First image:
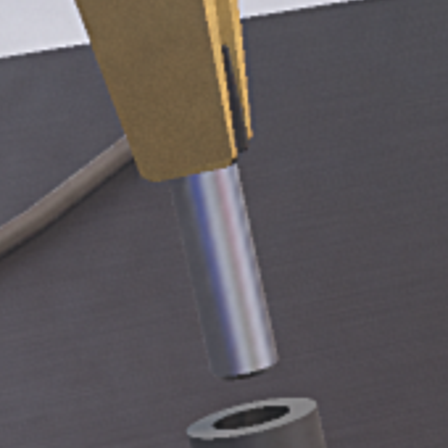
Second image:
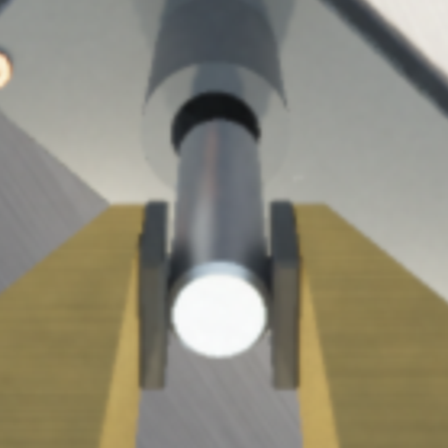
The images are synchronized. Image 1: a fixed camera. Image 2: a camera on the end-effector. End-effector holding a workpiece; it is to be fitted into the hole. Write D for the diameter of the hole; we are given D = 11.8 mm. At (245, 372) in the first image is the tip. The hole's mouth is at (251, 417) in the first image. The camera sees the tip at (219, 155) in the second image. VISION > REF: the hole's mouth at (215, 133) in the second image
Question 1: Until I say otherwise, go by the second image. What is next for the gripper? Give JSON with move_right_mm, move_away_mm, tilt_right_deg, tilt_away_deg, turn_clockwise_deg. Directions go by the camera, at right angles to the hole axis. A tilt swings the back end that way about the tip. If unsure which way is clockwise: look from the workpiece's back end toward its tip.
{"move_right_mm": -0.5, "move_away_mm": -0.6, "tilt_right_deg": 0, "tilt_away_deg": 0, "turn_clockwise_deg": 0}
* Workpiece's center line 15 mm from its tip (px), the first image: (224, 273)
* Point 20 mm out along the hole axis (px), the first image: (222, 285)
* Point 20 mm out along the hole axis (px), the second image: (214, 190)
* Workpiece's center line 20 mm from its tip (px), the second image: (219, 218)
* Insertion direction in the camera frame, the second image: [0.00, -0.30, 0.95]
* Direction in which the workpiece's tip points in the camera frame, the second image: [0.00, -0.31, 0.95]
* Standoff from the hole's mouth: 6.7 mm
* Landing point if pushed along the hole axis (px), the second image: (219, 138)
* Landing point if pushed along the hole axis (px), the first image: (255, 416)
